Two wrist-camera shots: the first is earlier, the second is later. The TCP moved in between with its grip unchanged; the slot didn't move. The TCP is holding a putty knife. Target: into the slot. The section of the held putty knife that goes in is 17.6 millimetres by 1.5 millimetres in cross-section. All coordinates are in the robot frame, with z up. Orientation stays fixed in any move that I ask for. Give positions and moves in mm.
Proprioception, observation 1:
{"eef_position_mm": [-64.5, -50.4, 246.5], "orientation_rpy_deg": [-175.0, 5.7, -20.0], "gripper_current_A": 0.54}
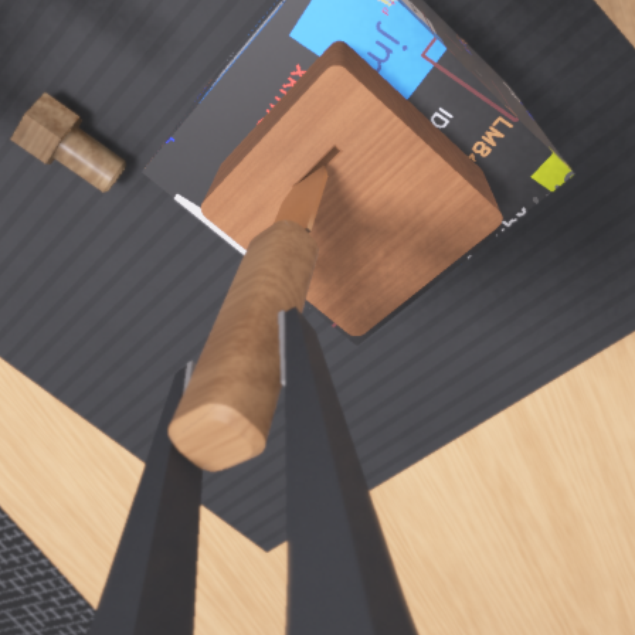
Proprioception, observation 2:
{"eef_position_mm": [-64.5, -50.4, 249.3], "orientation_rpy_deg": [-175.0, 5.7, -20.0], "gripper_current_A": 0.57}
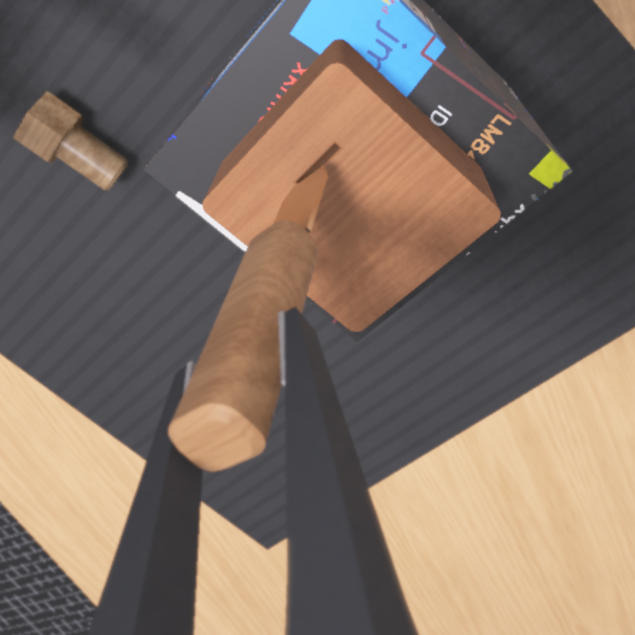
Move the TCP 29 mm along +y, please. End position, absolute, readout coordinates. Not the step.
[-64.5, -21.4, 249.3]
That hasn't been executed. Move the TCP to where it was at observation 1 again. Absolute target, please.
[-64.5, -50.4, 246.5]
